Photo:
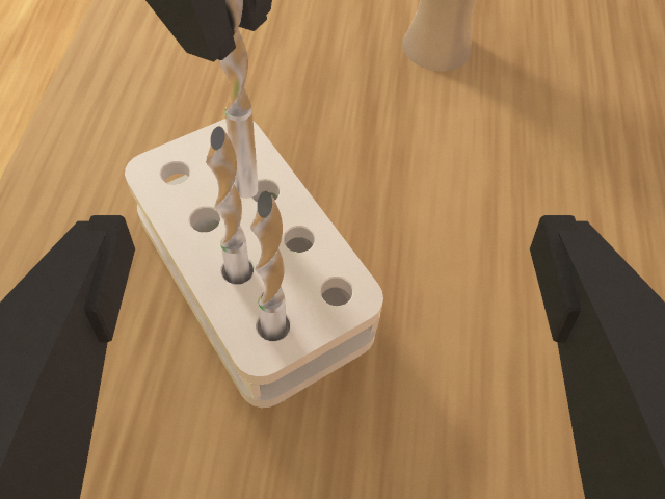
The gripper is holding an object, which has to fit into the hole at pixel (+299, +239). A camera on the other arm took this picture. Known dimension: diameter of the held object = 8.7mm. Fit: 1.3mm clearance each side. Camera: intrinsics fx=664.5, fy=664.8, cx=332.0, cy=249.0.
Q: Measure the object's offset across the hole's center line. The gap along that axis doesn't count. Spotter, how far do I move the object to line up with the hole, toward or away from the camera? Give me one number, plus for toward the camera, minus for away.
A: +16 mm

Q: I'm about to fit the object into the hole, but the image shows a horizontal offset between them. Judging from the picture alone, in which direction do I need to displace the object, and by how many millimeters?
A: Right, 18 mm.

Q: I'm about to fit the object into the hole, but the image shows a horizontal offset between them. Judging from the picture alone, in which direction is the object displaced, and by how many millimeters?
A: Left, 18 mm.

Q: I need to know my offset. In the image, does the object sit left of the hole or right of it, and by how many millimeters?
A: Left of it, 18 mm
